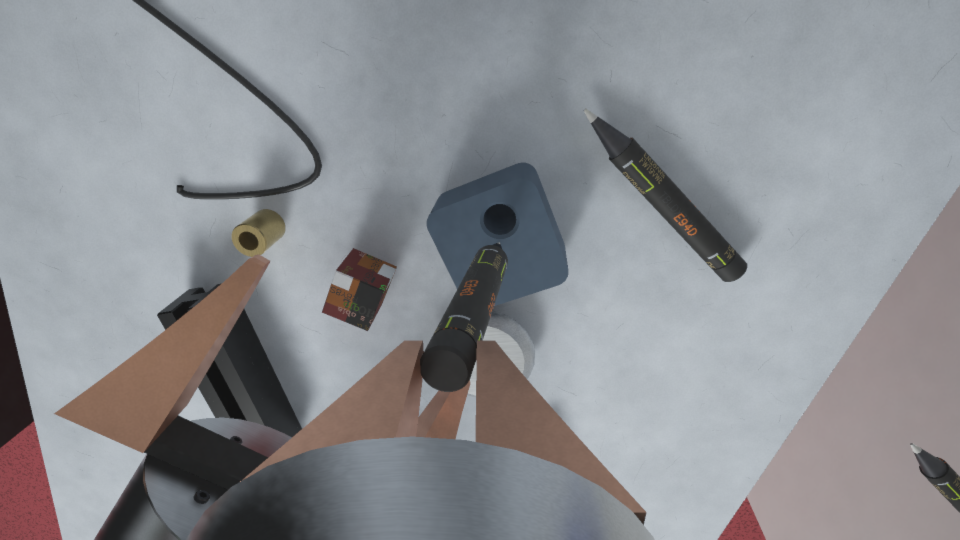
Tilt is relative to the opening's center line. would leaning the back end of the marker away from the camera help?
yes
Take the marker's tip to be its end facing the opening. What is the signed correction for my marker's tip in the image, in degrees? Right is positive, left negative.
-5°
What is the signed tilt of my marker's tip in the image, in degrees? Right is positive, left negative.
5°
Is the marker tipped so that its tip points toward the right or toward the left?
Its tip points toward the right.
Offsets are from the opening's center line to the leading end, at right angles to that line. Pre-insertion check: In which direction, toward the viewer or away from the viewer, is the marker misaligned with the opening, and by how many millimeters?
Away from the viewer, 12.4 mm
